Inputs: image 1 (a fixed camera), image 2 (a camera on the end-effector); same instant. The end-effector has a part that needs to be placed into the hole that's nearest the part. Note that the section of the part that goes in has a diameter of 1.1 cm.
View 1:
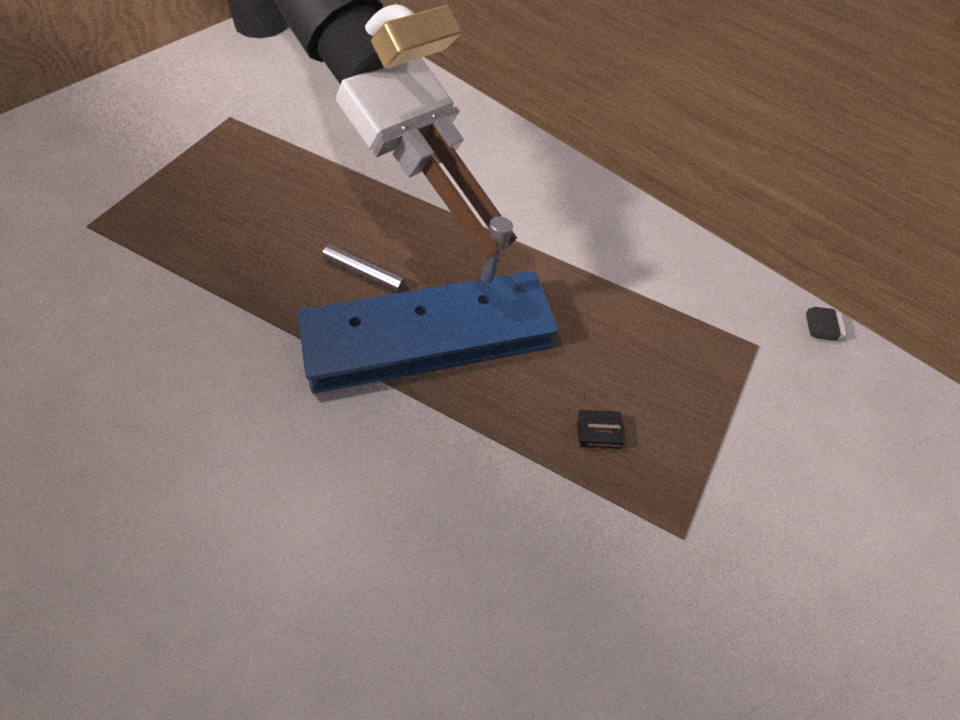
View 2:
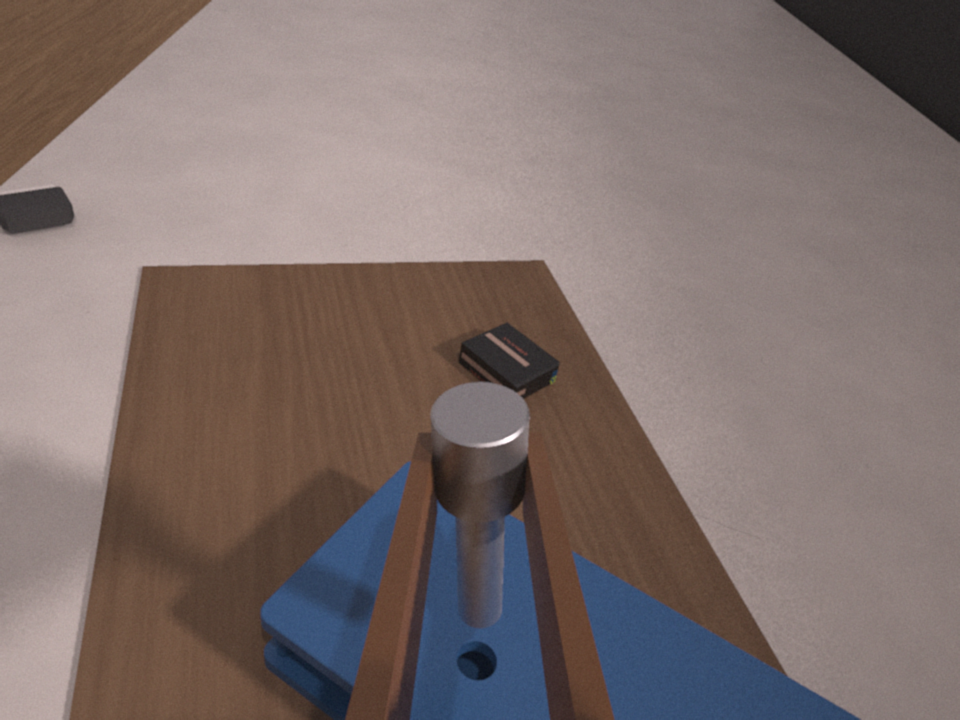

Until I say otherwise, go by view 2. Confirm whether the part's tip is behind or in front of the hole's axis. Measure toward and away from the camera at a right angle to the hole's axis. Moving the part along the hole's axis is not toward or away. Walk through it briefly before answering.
View 2: tip at (480, 608), hole at (476, 660)
View 1: tip at (487, 279), hole at (483, 299)
Let g be the gap along the axis, d the offset away from view 2's camera, and s the offset to the right in view 2
s ≈ -2.8 mm
In view 2 it looks 11.6 mm out along the axis: 0.48 g + 0.88 d + 0.01 s = 11.6
In view 1 it looks 18.4 mm out along the axis: 0.63 g - 0.64 d - 0.44 s = 18.4
Solving: g = 26.2 mm, d = -1.1 mm
So: In front
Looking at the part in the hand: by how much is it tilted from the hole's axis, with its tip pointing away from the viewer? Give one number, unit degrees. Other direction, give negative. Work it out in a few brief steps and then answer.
Tip at (480, 608)
50 mm back along its center line: (480, 465)
If it were straight, that would be at (515, 476)
The difference has a component of 2.6 px away from the viewer
At about 3.59 px/mm, that's 2.6 / 3.59 = 0.7 mm
Its back end leans asin(0.7 / 50) = 1° that way, so its tip points toward the viewer
So: -1
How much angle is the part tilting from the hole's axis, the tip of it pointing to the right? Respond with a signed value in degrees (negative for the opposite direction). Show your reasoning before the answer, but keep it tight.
Tip at (480, 608)
50 mm back along its center line: (480, 465)
If it were straight, that would be at (515, 476)
The difference has a component of 37.2 px to the left
At about 4.83 px/mm, that's 37.2 / 4.83 = 7.7 mm
Its back end leans asin(7.7 / 50) = 9° that way, so its tip points to the right
So: 9
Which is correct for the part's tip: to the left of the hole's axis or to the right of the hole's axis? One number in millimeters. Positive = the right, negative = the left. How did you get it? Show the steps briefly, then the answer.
Tip at (480, 608), hole at (476, 660)
Gap along the axis ≈ 26.2 mm
Pushed straight in, it lands at (466, 660)
Its miss has a component of 10.3 px to the left
Scale that way ≈ 3.68 px/mm
Offset = 10.3 / 3.68 = 2.8 mm
So: -2.8
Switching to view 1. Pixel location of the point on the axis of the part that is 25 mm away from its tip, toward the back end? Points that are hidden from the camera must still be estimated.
(492, 259)
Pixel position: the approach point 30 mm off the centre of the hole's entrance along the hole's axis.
(485, 278)
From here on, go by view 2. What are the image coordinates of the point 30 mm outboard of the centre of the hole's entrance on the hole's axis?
(494, 600)
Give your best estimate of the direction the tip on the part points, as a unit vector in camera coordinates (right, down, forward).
[0.00, 0.80, 0.59]
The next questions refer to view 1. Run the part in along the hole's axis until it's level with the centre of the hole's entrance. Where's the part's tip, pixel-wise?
(485, 297)
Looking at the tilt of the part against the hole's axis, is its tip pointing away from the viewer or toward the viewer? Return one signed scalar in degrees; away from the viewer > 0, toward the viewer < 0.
-4
